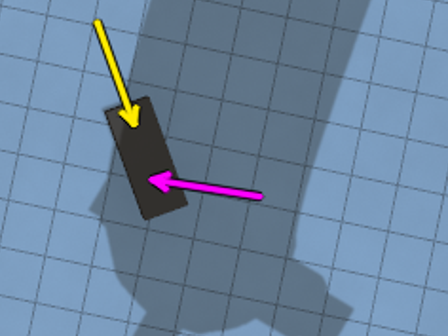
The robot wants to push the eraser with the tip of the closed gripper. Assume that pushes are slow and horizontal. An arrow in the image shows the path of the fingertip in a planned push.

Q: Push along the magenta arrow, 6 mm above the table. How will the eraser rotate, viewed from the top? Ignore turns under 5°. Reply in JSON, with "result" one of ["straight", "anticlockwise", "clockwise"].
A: {"result": "clockwise"}
